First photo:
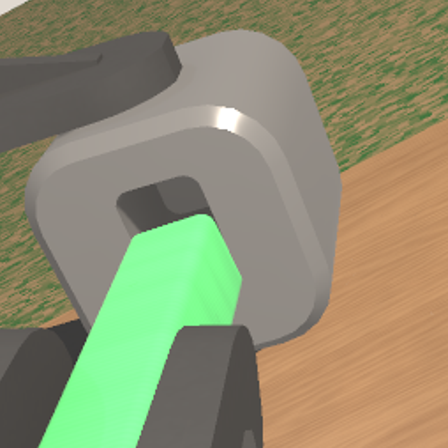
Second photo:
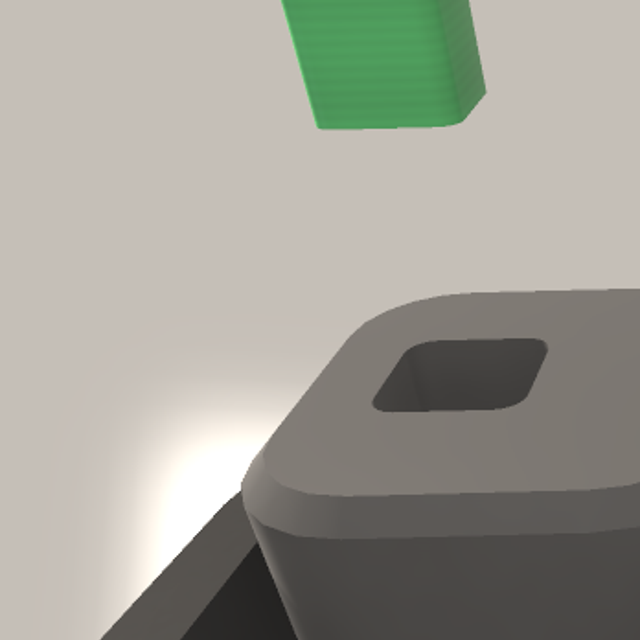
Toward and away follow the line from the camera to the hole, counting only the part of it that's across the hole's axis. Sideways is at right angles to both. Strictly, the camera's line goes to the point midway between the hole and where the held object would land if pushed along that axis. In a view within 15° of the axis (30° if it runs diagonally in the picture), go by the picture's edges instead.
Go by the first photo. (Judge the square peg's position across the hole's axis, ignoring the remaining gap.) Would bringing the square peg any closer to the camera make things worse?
Yes
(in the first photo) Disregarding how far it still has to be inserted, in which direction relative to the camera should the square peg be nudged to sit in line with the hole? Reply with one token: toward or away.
away
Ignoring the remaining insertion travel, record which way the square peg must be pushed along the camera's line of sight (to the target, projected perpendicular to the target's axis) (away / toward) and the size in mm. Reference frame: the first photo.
Away, 5.0 mm
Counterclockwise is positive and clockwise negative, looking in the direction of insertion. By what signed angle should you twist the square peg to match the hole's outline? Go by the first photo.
-2°
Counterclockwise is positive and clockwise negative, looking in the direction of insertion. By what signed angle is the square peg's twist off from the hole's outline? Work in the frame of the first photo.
+2°
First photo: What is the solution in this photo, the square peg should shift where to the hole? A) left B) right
A
